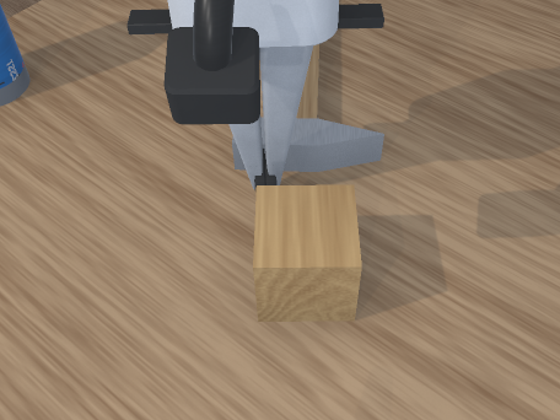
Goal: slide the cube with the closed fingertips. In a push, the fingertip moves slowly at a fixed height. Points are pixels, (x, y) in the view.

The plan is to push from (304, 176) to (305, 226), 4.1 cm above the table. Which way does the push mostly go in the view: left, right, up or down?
down

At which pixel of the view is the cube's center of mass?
(305, 253)

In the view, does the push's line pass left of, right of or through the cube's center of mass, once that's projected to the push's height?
Through it

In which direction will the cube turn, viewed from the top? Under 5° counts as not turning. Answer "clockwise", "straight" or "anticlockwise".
straight
